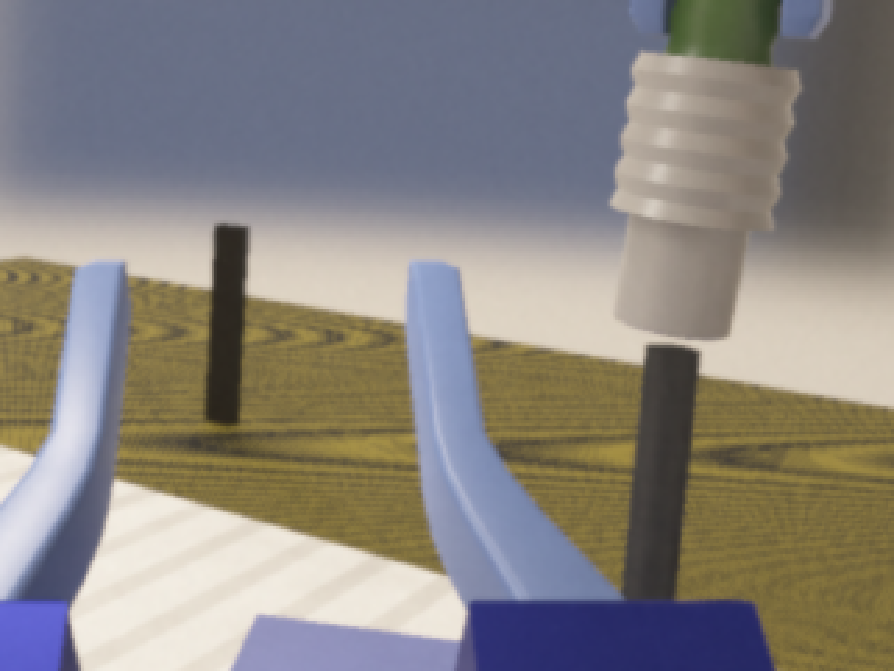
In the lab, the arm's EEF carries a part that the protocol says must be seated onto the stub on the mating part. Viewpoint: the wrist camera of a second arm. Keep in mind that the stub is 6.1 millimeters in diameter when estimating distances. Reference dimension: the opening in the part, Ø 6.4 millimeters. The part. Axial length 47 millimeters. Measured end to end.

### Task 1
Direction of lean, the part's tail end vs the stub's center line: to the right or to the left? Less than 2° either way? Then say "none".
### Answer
Right
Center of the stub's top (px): (673, 349)
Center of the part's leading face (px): (670, 325)
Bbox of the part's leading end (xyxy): [612, 311, 730, 341]
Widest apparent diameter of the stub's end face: 56 px
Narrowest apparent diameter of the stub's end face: 10 px
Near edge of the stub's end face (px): (672, 354)
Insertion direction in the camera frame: [-0.06, 0.99, 0.14]
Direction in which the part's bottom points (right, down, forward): [-0.12, 0.98, 0.18]
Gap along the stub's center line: 2.9 mm
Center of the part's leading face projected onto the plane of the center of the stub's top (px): (668, 351)
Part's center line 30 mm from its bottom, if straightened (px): (697, 55)
